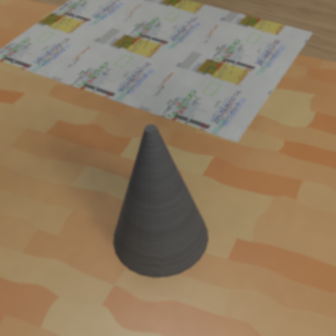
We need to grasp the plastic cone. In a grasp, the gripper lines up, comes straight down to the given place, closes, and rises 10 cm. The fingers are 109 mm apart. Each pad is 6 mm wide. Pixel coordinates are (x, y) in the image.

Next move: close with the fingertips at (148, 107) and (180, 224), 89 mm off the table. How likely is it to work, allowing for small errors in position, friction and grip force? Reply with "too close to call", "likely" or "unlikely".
too close to call
